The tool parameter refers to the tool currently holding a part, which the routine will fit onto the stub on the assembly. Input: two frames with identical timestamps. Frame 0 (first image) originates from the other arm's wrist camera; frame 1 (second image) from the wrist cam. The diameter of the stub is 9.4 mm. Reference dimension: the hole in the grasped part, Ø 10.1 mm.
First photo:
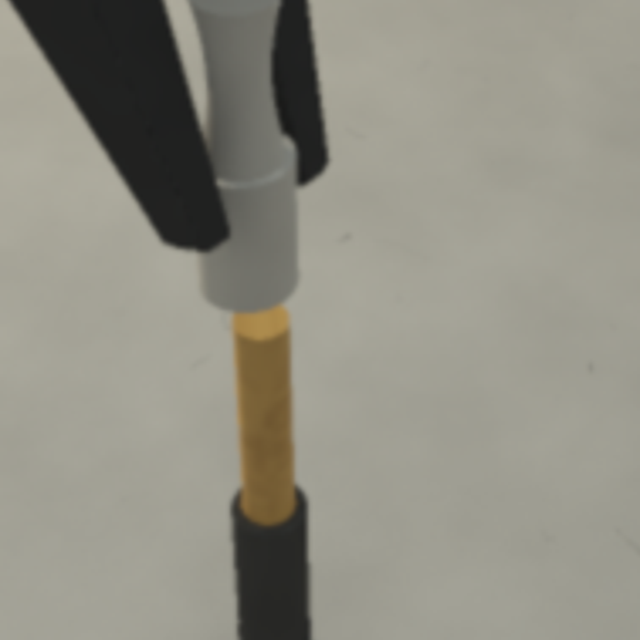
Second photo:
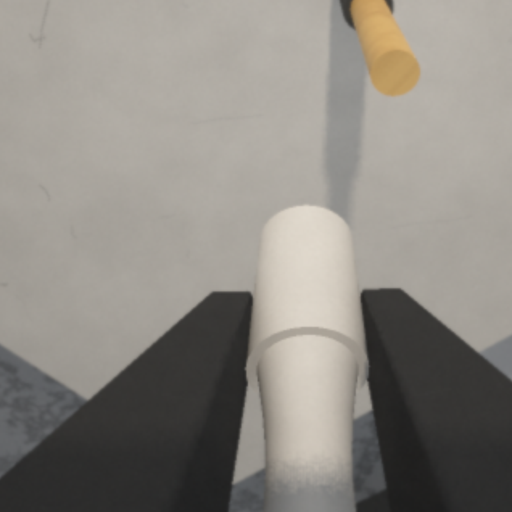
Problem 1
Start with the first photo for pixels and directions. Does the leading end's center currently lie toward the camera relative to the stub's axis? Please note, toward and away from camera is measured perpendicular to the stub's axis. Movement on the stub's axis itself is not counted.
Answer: Yes
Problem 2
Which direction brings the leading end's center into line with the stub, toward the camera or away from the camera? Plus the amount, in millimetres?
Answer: Away, 22.9 mm
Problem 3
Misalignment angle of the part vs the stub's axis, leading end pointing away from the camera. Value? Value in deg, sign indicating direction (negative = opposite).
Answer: 0
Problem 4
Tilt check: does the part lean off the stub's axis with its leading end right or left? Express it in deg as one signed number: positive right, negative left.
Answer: 0
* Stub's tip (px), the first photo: x=261, y=319
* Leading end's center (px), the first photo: x=248, y=280
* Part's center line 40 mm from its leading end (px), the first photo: x=236, y=40
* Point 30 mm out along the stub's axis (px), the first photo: x=254, y=173
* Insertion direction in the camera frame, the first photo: [-0.03, 0.82, 0.57]
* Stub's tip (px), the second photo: x=395, y=73
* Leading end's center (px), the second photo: x=306, y=242
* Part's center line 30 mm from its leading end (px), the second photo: x=308, y=442
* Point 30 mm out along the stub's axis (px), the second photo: x=429, y=157
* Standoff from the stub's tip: 29.0 mm
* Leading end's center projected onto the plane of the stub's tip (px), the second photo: x=304, y=145
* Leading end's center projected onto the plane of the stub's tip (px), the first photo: x=255, y=425
